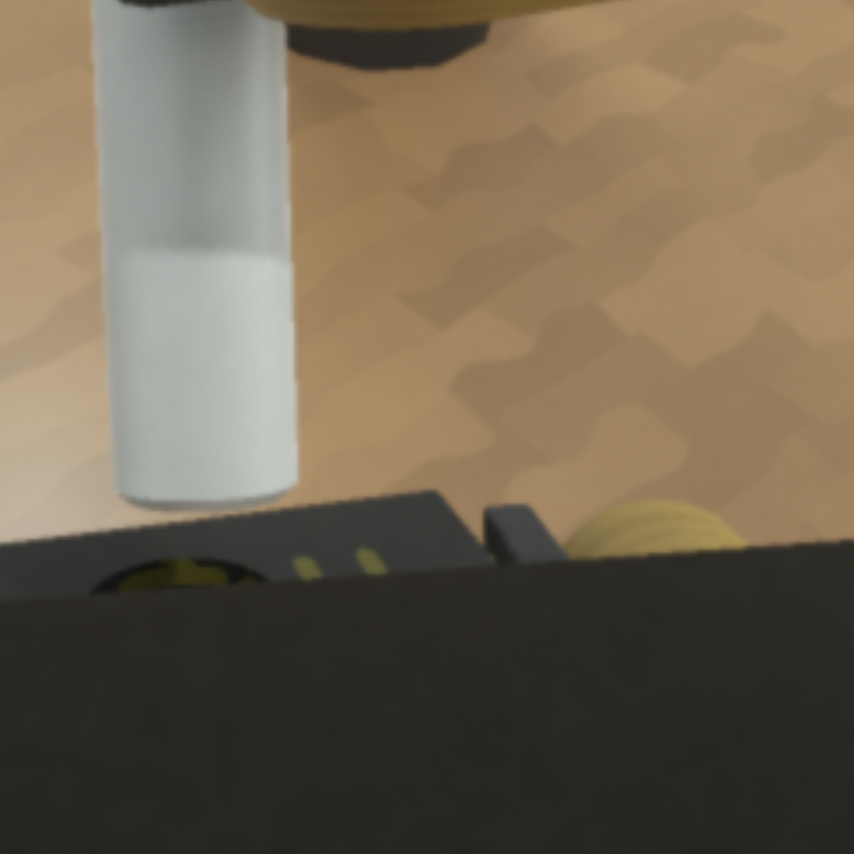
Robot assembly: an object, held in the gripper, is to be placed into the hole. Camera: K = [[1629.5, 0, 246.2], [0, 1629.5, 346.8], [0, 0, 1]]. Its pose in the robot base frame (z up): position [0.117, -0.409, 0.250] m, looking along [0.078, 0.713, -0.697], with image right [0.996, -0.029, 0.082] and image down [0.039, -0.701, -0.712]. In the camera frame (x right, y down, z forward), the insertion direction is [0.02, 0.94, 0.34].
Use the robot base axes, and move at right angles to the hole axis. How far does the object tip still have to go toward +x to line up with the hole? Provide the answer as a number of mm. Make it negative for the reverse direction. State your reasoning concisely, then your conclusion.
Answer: Move to the right ≈ -1.1 mm, along [1.00, 0.03, 0.08]
Move away from the viewer ≈ 5.0 mm, along [0.01, 0.91, -0.42]
x: -1.1 × 1.0 + 5.0 × 0.01 = -1.0 mm
Answer: -1.0

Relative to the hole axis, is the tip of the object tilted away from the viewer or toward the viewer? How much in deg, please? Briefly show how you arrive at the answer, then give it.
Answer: If it were straight, the object would be seen about 65° from end-on
It's seen about 79° from end-on
Its tail end leans 79 - 65 = 14° away from the viewer, so its tip points toward the viewer
Answer: 14 degrees toward

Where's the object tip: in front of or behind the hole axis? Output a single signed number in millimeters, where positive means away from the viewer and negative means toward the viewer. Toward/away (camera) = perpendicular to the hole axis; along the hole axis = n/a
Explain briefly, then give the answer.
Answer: Tip at (205, 496), hole at (182, 602)
Gap along the axis ≈ 7.4 mm
Pushed straight in, it lands at (211, 661)
Its miss has a component of 59.9 px toward the viewer
Scale that way ≈ 11.89 px/mm
Offset = 59.9 / 11.89 = 5.0 mm
Answer: -5.0

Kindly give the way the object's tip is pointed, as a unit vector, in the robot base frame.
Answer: [0.08, -0.62, -0.78]

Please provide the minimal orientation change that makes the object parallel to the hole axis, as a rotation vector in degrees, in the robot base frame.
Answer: [14, 0, 1]
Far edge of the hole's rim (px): (181, 557)
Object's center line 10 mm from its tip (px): (196, 242)
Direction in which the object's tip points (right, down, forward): [0.03, 0.99, 0.11]
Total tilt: 14 degrees
